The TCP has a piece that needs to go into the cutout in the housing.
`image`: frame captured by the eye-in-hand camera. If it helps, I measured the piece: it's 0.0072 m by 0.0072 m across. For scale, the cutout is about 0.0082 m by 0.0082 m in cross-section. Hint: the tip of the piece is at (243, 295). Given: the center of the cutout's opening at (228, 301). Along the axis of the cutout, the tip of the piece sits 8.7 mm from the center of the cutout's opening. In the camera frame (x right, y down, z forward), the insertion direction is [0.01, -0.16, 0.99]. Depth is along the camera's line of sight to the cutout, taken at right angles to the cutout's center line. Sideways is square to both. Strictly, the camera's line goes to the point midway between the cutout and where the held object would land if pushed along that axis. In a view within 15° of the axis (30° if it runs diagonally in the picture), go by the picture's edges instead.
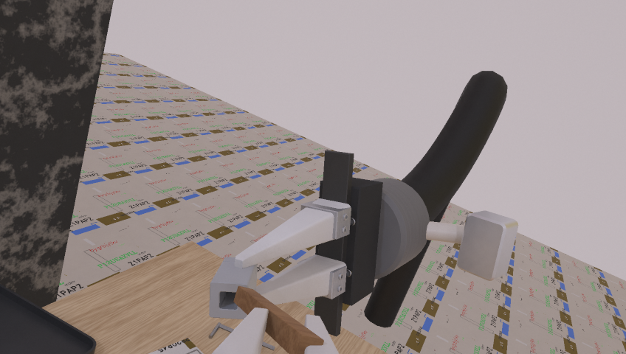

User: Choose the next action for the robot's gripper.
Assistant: Tilt the piece's rear end 17° left and 19° away from the camera, pivoting on its tip. Turn it 16° counterclockwise, as seen from its rear end. Shift the piece 5 mm left and 9 mm away from the camera. Then slide it straight in.

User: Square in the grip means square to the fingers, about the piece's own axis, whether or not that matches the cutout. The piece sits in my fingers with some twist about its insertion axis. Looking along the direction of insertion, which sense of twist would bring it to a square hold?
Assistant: Counterclockwise
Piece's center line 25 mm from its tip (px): (260, 309)
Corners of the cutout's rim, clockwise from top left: (219, 291), (237, 292), (237, 310), (219, 309)
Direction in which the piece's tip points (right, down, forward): [-0.38, 0.02, 0.92]
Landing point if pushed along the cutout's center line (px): (246, 287)
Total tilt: 25°
